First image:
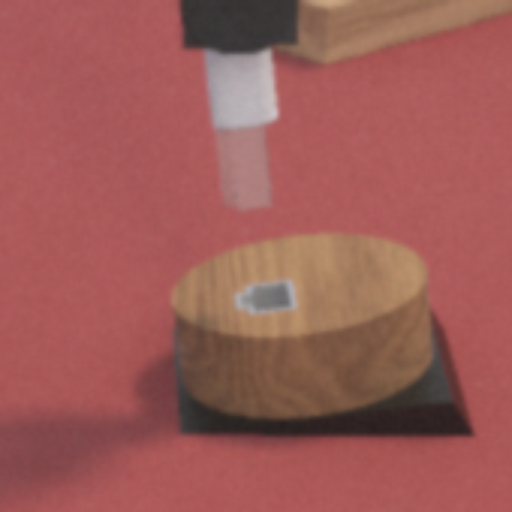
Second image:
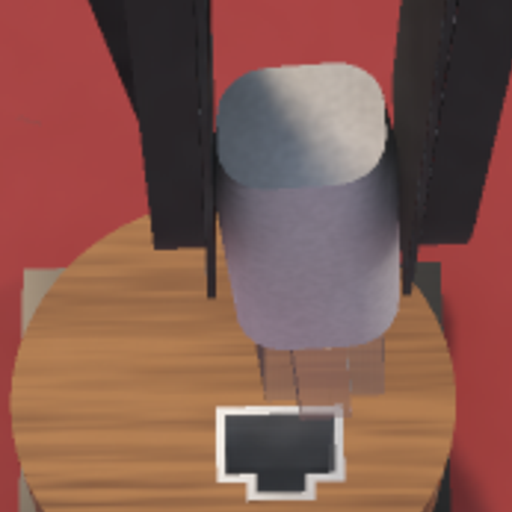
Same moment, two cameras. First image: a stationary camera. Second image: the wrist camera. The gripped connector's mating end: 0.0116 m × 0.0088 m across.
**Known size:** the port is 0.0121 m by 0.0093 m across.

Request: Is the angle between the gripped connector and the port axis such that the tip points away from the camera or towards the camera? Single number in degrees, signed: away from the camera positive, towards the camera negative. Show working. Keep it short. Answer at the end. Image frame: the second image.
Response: If it were straight, the gripped connector would be seen about 27° from end-on
It's seen about 27° from end-on
Its tail end leans 27 - 27 = 0°
Final answer: 0

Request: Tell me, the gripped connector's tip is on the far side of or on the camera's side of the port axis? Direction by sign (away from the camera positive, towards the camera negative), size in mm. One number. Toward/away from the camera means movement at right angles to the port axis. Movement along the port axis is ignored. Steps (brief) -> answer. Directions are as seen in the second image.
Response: The second image: tip at [324, 368], port at [280, 443]
The first image: tip at [253, 200], port at [271, 297]
Let g be the gap along the axis, d the offset away from the second image's camera, and s the offset to the right in the second image
s ≈ 4.1 mm
In the second image it looks 7.5 mm out along the axis: 0.41 g + 0.91 d - 0.02 s = 7.5
In the first image it looks 17.8 mm out along the axis: 0.92 g - 0.02 d - 0.38 s = 17.8
Solving: g = 21.0 mm, d = -1.1 mm
Final answer: -1.1

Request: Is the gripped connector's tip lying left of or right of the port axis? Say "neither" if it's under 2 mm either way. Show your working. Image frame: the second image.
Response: Tip at [324, 368], port at [280, 443]
Gap along the axis ≈ 20.9 mm
Pushed straight in, it lands at [316, 456]
Its miss has a component of 37.0 px right
Scale that way ≈ 9.09 px/mm
Offset = 37.0 / 9.09 = 4.1 mm
Final answer: right

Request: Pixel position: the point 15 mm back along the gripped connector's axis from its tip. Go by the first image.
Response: [244, 119]

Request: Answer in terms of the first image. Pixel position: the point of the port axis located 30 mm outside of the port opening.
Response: [255, 144]

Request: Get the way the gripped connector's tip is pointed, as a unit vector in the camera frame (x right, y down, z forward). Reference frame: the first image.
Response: [0.14, 0.86, 0.50]

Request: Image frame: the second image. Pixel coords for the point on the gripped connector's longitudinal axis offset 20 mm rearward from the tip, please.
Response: [314, 261]

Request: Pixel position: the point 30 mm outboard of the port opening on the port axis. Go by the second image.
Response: [285, 307]

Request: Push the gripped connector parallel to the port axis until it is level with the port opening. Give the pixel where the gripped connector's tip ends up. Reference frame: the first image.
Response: [264, 306]

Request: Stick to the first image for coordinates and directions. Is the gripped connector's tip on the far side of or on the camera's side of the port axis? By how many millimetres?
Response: 4.0 mm to the camera's side

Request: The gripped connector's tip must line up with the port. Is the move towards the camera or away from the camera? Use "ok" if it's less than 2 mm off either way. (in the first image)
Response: away

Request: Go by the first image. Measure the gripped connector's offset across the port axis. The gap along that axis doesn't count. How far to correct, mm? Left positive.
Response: -1.5 mm

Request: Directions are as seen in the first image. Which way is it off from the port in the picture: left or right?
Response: Left
